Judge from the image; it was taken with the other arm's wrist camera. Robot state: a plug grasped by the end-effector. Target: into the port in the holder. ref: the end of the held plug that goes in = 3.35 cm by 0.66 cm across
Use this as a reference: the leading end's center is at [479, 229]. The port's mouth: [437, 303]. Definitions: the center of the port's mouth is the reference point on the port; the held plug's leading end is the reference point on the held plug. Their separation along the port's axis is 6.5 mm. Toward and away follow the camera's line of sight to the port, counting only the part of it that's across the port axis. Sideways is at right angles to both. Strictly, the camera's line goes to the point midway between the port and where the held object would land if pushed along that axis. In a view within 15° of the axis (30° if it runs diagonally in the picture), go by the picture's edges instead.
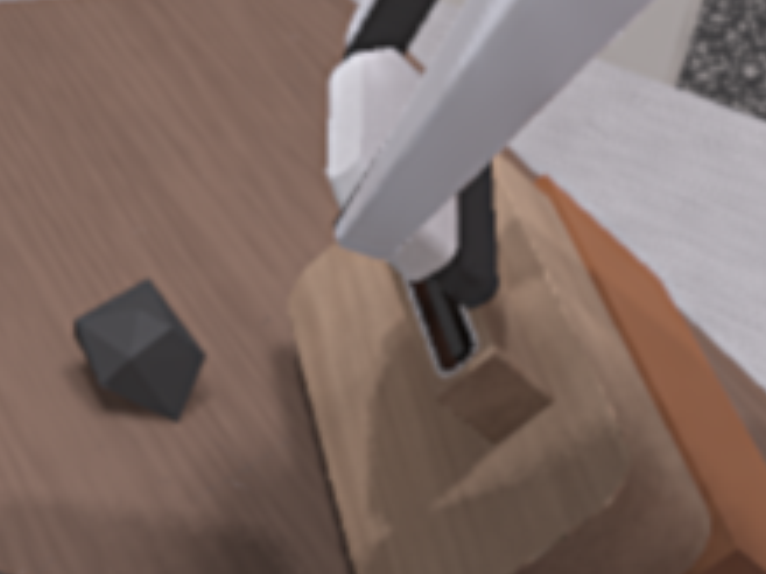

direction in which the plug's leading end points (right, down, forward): [0.75, 0.49, 0.44]

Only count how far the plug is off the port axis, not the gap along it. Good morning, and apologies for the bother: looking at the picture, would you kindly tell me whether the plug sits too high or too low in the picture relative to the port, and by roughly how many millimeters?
Too high, by 13.0 mm

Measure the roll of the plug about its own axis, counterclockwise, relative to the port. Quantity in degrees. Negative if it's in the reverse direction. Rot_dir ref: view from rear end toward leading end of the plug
-14.9
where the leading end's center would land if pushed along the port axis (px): [505, 252]
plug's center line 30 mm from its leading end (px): [352, 120]

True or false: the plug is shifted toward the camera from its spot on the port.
True

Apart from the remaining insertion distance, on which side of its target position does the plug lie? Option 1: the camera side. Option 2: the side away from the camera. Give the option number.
1
